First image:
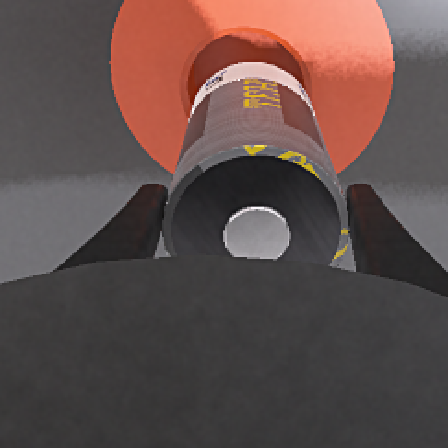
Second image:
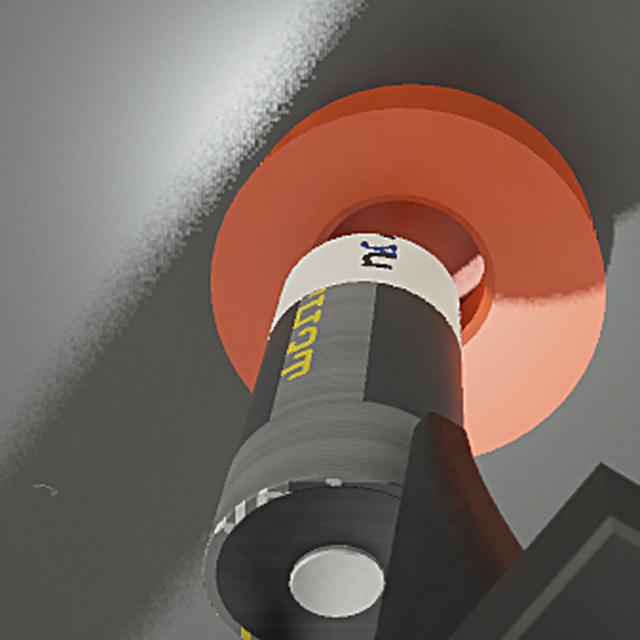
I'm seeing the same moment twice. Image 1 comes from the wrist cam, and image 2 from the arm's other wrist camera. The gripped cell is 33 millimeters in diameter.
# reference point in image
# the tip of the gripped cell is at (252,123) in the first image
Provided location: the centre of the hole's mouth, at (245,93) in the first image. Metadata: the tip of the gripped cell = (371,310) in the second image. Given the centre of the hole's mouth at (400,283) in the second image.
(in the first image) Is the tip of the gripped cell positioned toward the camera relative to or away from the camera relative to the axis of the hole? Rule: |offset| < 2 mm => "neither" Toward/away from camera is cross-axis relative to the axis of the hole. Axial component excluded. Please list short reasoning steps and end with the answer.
The first image: tip at (252,123), hole at (245,93)
The second image: tip at (371,310), hole at (400,283)
Let g be the gap along the axis, d the offset away from the first image's camera, and s the offset to the right in the first image
s ≈ 2.8 mm
In the first image it looks 7.5 mm out along the axis: 0.38 g + 0.93 d - 0.02 s = 7.5
In the second image it looks 6.1 mm out along the axis: 0.43 g - 0.44 d + 0.79 s = 6.1
Solving: g = 12.2 mm, d = 3.1 mm
Answer: away

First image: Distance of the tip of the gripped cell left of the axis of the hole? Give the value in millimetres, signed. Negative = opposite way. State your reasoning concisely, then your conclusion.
Tip at (252,123), hole at (245,93)
Gap along the axis ≈ 12.3 mm
Pushed straight in, it lands at (254,104)
Its miss has a component of 10.0 px right
Scale that way ≈ 3.51 px/mm
Offset = 10.0 / 3.51 = 2.8 mm
Answer: -2.8

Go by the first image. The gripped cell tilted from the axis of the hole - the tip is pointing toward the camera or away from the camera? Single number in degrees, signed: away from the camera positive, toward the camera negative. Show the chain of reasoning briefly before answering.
Tip at (252,123)
50 mm back along its center line: (255,205)
If it were straight, that would be at (241,230)
The difference has a component of 24.8 px toward the camera
At about 4.22 px/mm, that's 24.8 / 4.22 = 5.9 mm
Its tail end leans asin(5.9 / 50) = 7° that way, so its tip points away from the camera
Answer: +7
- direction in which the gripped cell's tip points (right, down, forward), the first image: [-0.06, -0.45, 0.89]
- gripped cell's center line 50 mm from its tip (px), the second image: (346,511)
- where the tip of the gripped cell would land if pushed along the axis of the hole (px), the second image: (379,282)

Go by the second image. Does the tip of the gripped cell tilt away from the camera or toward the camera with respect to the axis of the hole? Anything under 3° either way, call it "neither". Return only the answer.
toward

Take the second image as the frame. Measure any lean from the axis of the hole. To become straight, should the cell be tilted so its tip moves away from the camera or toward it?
It should be tilted so its tip moves away from the camera.
